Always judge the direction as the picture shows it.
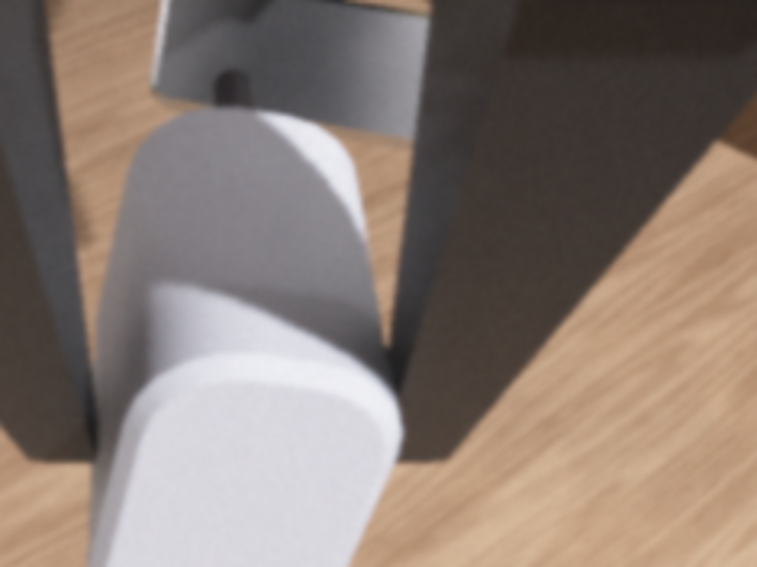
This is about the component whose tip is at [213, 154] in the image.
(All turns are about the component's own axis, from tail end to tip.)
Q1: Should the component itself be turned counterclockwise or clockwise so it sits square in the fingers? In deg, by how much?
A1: Counterclockwise, 13°
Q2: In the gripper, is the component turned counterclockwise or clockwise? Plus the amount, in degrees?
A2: Clockwise, 13°
